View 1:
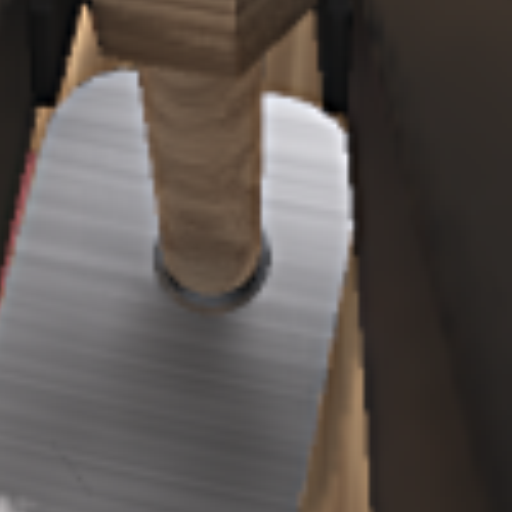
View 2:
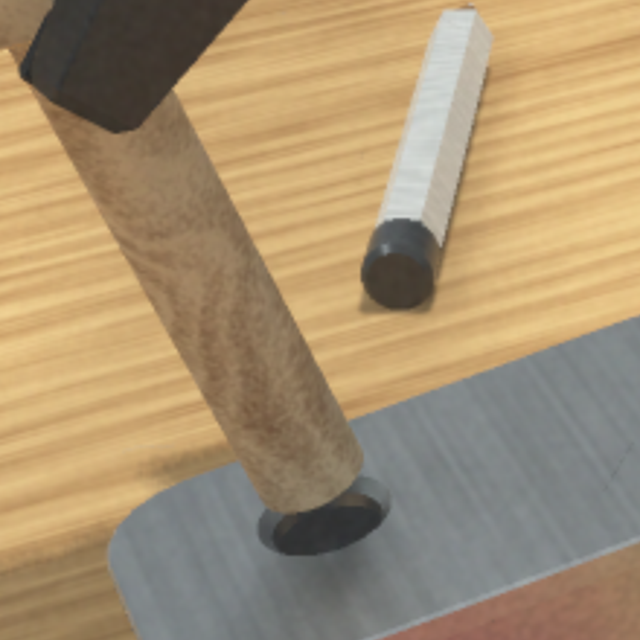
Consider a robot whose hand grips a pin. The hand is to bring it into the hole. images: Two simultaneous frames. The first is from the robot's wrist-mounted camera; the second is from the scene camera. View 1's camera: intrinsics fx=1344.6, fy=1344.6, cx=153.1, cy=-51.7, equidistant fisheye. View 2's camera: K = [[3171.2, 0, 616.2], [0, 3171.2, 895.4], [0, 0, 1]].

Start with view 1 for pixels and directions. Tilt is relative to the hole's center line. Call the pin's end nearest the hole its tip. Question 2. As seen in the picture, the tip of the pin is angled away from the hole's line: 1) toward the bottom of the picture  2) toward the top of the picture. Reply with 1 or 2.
1

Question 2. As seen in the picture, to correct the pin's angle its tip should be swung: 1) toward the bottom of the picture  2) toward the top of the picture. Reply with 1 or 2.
2
